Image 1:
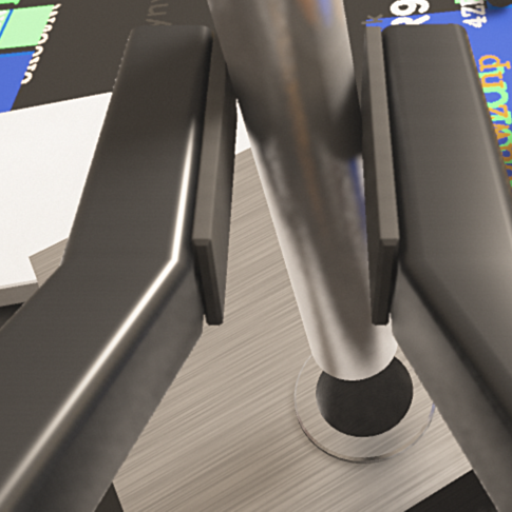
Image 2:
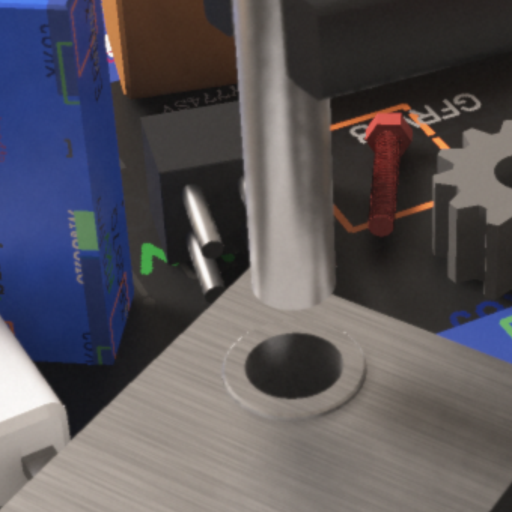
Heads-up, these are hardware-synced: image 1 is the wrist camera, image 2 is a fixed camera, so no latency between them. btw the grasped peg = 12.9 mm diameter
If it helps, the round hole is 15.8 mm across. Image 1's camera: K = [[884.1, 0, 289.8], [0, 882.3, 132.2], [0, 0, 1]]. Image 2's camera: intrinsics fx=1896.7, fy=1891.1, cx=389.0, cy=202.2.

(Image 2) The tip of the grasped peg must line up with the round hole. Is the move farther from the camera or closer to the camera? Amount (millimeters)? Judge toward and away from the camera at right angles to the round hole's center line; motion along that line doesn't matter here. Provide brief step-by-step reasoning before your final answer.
Image 2: tip at (293, 283), round hole at (294, 365)
Image 1: tip at (353, 340), round hole at (364, 390)
Let g be the gap along the axis, d the offset away from image 2's camera, and s the offset to the right in image 2
s ≈ 0.6 mm
In image 2 it looks 12.6 mm out along the axis: 0.74 g + 0.67 d = 12.6
In image 1 it looks 7.2 mm out along the axis: 0.49 g - 0.52 d - 0.7 s = 7.2
Solving: g = 16.3 mm, d = 0.8 mm
Final answer: 0.8 mm closer
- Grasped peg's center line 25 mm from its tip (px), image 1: (329, 235)
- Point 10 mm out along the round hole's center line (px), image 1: (356, 358)
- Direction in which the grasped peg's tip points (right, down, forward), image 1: [0.17, 0.70, 0.69]
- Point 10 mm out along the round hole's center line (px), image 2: (291, 317)
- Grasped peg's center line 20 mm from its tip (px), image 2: (288, 179)
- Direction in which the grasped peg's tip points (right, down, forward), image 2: [0.01, 0.80, 0.60]
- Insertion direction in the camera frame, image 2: [0.01, 0.80, 0.60]
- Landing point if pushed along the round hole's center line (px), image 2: (297, 362)
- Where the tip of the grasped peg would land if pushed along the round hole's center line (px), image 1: (366, 395)
